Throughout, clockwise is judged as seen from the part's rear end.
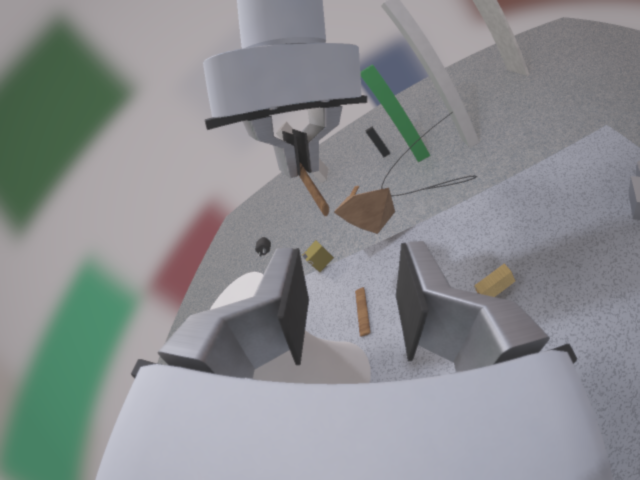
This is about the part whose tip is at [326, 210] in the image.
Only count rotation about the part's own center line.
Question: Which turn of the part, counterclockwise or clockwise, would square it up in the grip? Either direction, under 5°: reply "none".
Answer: Counterclockwise
